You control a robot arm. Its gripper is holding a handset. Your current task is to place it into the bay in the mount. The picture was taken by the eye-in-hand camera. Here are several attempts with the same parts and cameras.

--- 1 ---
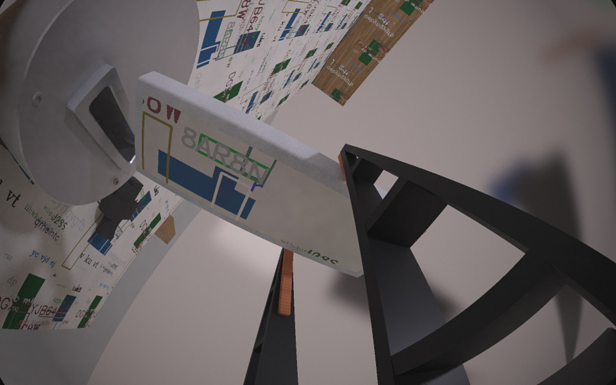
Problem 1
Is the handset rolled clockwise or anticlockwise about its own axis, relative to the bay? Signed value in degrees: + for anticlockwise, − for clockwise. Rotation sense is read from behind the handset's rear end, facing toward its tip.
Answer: -26
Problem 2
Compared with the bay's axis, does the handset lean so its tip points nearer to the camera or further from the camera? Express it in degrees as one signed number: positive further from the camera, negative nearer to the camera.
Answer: 0
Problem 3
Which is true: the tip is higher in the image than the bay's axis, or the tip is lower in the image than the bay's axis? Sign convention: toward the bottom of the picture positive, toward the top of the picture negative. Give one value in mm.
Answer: -7.3
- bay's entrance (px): x=119, y=131

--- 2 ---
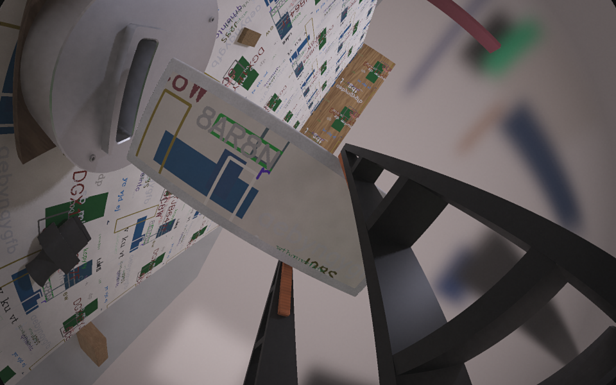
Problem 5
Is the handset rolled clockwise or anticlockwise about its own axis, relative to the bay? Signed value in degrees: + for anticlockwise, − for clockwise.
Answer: -14
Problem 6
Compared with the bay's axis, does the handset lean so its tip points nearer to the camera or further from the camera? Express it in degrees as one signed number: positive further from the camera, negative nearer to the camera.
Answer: -1
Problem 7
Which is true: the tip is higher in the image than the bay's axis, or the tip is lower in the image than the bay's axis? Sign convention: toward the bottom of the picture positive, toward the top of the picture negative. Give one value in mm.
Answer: 2.3
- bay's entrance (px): x=133, y=93

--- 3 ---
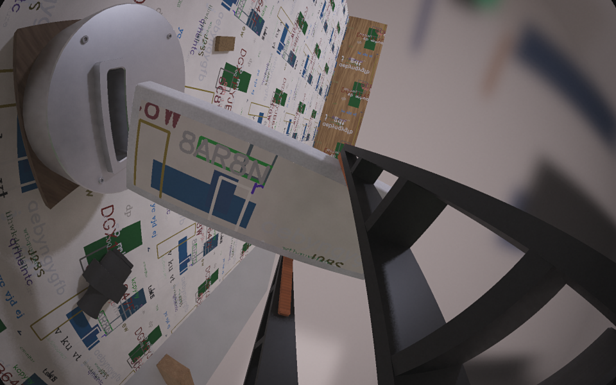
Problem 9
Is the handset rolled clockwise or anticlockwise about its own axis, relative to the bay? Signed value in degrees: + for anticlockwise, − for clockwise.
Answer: -3
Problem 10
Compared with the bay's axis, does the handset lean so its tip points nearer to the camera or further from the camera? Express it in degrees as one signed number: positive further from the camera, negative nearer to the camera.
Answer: -13
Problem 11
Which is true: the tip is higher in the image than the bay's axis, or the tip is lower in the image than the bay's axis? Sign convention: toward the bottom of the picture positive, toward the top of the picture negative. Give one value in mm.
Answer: 9.7
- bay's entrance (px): x=118, y=115
